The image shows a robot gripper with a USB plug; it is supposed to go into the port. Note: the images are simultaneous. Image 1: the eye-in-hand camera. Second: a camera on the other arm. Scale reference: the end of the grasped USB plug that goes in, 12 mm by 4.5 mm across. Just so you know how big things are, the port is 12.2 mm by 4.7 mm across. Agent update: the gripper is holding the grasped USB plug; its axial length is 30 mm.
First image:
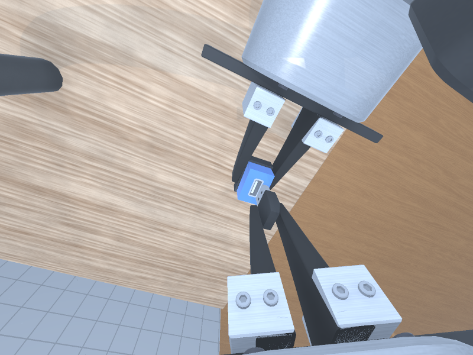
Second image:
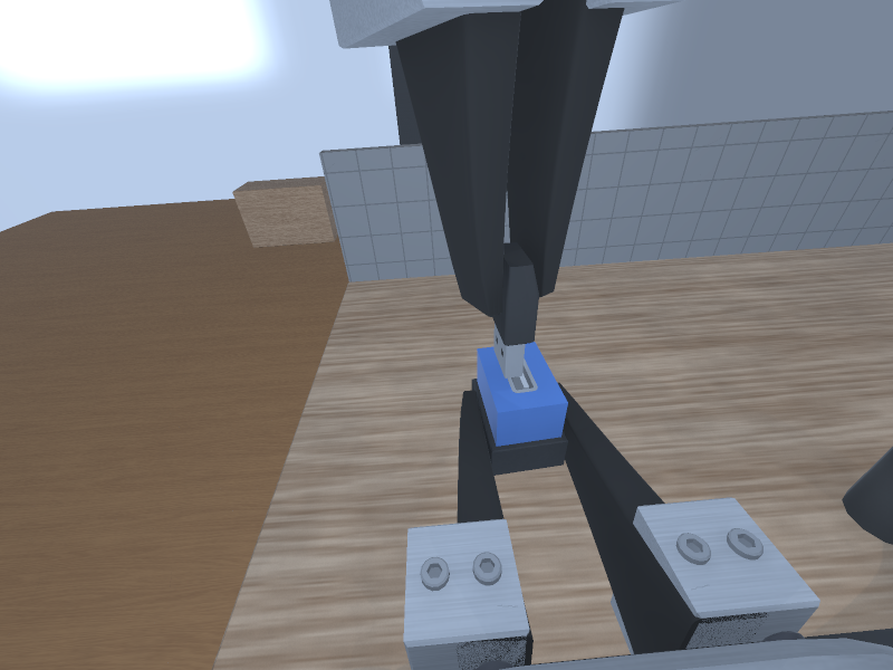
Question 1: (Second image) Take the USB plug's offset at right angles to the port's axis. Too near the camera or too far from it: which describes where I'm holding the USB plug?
Too near the camera.
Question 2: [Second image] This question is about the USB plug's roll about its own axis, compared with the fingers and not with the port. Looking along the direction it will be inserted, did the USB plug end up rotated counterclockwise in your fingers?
No
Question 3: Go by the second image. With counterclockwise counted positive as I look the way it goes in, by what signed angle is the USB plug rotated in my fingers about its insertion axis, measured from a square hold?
-22°
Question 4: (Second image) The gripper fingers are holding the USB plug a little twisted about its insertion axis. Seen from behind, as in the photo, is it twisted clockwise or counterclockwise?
Clockwise
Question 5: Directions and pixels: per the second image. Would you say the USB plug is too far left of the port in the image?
Yes
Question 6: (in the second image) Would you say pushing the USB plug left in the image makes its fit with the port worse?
Yes
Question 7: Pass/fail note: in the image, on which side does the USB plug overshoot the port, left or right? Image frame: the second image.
Left
